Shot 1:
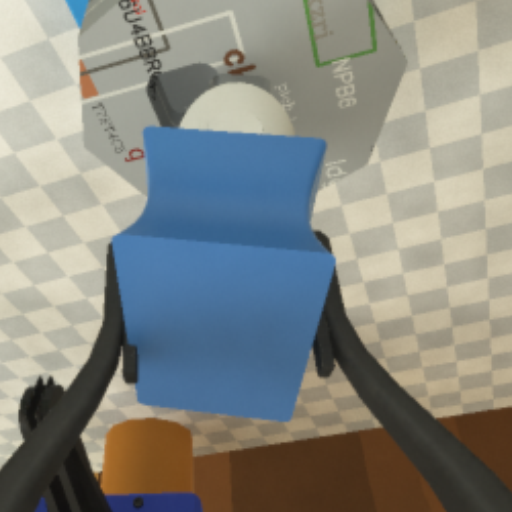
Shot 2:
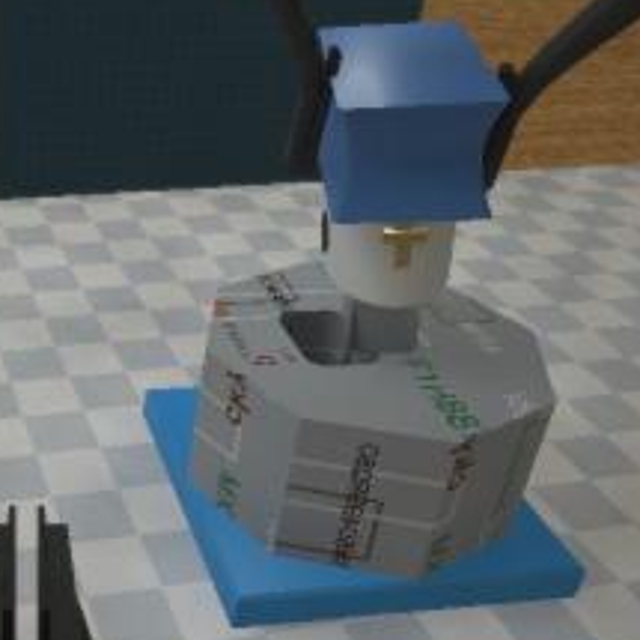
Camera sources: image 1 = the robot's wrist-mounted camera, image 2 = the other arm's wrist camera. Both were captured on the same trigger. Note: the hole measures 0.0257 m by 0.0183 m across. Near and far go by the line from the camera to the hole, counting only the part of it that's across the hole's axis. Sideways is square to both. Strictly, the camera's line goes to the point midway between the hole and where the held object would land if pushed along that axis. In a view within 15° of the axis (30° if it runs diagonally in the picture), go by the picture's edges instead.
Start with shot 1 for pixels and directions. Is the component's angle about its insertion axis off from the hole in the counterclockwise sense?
No.
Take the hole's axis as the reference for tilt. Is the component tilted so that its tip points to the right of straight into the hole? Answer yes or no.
yes
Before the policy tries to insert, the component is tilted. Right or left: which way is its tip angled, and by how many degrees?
Right, 7 degrees
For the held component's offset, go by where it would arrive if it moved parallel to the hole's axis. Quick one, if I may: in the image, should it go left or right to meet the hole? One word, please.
left
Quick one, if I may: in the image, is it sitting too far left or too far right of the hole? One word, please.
right
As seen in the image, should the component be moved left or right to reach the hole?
Left
